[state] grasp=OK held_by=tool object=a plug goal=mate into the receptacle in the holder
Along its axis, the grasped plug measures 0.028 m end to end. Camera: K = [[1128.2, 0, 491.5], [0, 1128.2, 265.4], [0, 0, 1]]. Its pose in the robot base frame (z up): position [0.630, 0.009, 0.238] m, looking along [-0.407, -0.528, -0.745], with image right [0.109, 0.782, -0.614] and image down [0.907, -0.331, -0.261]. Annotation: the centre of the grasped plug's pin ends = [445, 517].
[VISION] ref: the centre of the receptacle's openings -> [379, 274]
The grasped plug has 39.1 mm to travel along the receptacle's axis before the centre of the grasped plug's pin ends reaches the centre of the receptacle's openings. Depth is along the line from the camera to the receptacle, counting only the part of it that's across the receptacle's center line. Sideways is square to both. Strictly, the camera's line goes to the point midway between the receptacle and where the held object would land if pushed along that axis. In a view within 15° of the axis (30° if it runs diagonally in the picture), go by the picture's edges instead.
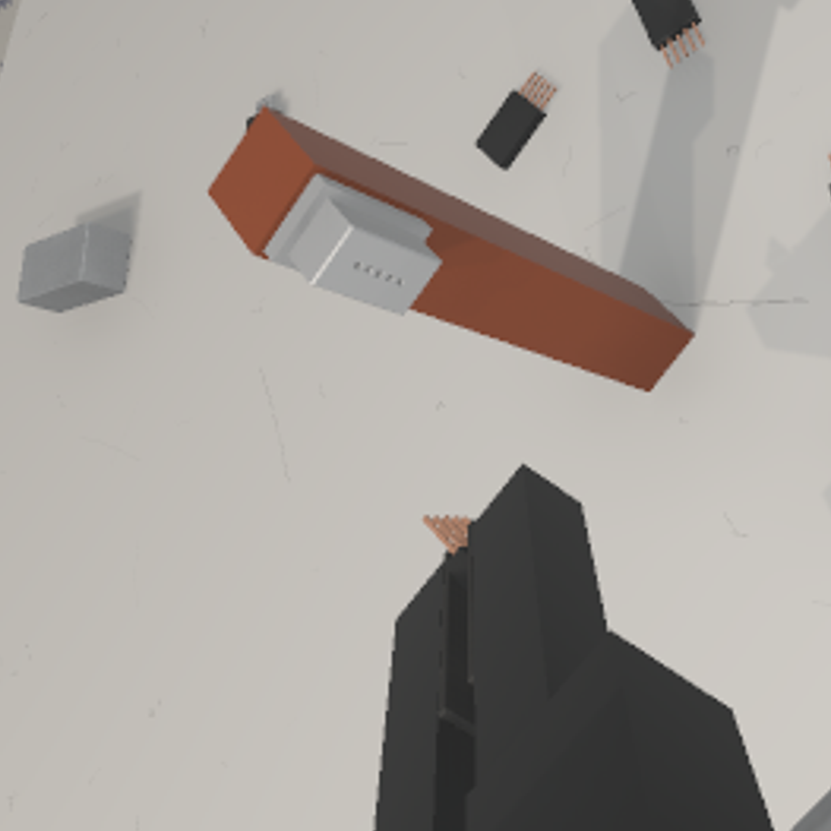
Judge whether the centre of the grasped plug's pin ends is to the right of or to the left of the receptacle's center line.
left

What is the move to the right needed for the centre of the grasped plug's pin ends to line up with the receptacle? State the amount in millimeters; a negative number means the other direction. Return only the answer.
15.0

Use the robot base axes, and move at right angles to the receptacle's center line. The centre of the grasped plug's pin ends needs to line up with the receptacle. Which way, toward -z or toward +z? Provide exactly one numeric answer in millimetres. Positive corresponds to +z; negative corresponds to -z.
0.5

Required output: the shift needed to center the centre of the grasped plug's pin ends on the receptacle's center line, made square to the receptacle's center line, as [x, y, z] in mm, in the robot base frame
[-9.5, 13.7, 0.5]

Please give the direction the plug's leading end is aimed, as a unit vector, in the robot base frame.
[-0.79, -0.59, 0.14]

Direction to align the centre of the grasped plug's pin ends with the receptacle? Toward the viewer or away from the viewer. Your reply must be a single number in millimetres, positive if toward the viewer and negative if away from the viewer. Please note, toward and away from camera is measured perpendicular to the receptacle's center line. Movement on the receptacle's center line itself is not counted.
7.4

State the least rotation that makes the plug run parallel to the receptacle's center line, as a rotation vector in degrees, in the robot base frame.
[5, -7, -2]

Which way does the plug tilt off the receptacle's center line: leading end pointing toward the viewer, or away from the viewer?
toward

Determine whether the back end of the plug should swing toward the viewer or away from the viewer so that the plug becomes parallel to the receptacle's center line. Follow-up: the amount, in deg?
6.7° toward

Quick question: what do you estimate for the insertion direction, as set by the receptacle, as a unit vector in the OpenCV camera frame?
[-0.53, -0.56, 0.64]

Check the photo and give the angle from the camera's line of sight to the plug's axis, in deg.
65.1

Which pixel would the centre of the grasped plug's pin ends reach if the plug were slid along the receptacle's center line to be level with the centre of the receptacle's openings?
[325, 353]
